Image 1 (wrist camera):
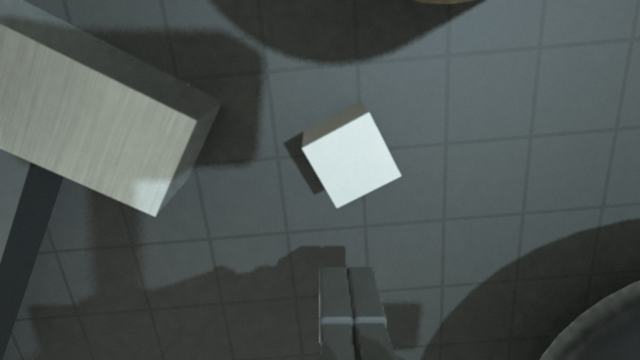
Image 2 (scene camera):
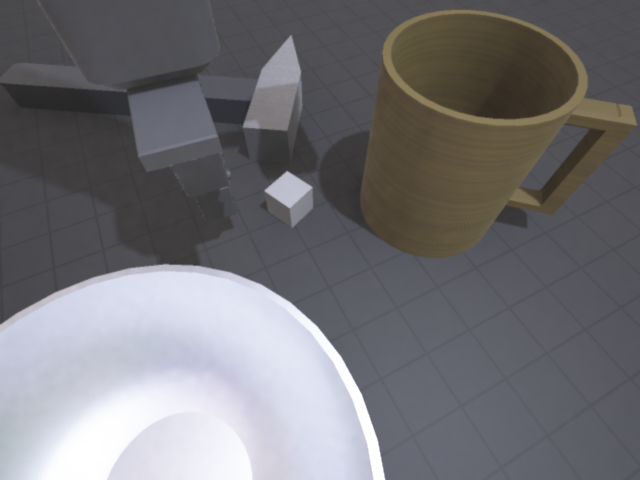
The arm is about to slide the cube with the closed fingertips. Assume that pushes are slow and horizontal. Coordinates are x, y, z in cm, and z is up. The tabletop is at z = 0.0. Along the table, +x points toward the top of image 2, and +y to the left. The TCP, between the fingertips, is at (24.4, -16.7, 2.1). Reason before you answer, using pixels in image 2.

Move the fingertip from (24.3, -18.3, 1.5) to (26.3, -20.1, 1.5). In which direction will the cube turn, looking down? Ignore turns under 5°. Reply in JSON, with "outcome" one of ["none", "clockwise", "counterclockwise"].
Center of mass: (289, 199)
Path: (248, 215) to (280, 189)
Looking along the push, its line passes 0.7 cm left of the center of mass.
Pushing on the left turns it clockwise.
Answer: {"outcome": "clockwise"}
